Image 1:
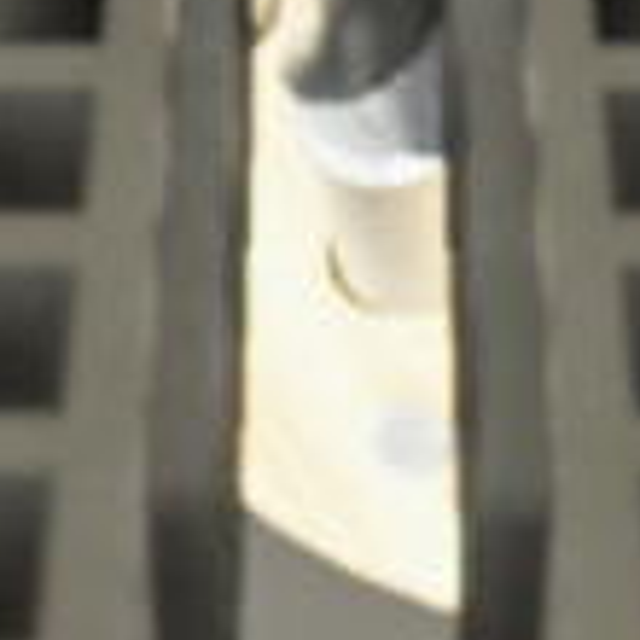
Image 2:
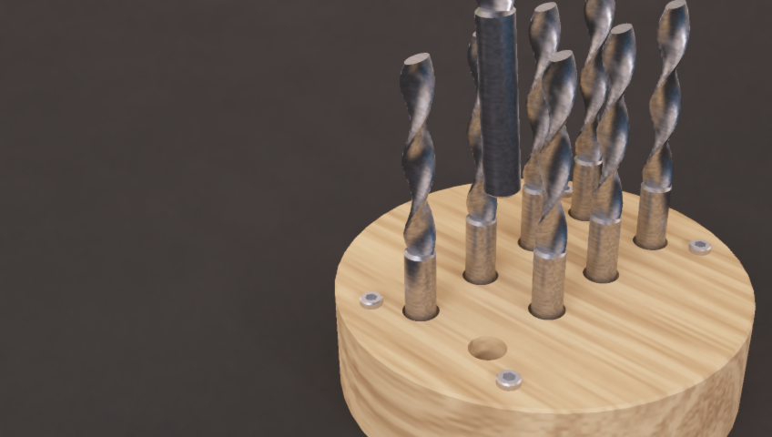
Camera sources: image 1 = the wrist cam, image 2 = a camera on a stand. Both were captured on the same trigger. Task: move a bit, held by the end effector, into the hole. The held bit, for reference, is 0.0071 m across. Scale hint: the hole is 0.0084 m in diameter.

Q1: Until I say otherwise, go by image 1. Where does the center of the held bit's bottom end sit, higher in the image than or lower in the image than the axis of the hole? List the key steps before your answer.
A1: Bottom at (411, 250), hole at (388, 252)
Gap along the axis ≈ 41.3 mm
Pushed straight in, it lands at (397, 345)
Its miss has a component of 92.7 px down in the image
Scale that way ≈ 15.6 px/mm
Offset = 92.7 / 15.6 = 5.9 mm
Answer: lower
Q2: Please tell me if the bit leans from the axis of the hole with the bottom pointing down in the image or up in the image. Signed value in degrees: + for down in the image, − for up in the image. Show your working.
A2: Bottom at (411, 250)
30 mm back along its center line: (385, 123)
If it were straight, that would be at (426, 141)
The difference has a component of 18.3 px up in the image
At about 24.59 px/mm, that's 18.3 / 24.59 = 0.7 mm
Its top leans asin(0.7 / 30) = 1° that way, so its bottom points down in the image
Answer: 1
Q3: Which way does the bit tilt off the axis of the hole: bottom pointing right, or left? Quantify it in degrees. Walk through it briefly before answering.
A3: Bottom at (411, 250)
30 mm back along its center line: (385, 123)
If it were straight, that would be at (426, 141)
The difference has a component of 40.7 px left
At about 24.99 px/mm, that's 40.7 / 24.99 = 1.6 mm
Its top leans asin(1.6 / 30) = 3° that way, so its bottom points right
Answer: right, 3°
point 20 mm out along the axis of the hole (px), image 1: (392, 201)
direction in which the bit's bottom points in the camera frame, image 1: [0.05, 0.25, 0.97]
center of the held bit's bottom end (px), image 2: (502, 191)
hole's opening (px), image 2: (487, 348)
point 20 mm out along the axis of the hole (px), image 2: (489, 269)
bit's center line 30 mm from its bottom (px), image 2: (496, 40)
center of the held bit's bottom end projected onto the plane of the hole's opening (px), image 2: (497, 364)
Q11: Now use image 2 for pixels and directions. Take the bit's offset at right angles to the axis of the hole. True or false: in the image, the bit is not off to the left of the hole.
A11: True
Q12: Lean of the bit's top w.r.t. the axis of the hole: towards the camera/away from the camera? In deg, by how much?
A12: away, 1°
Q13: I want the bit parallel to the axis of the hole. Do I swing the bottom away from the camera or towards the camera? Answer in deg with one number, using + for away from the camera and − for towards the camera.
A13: 1
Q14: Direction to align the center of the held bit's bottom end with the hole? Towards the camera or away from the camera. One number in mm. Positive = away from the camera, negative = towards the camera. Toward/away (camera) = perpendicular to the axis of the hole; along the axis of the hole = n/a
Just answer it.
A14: 5.6
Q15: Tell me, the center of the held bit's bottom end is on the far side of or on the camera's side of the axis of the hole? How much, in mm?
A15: camera's side, 5.6 mm
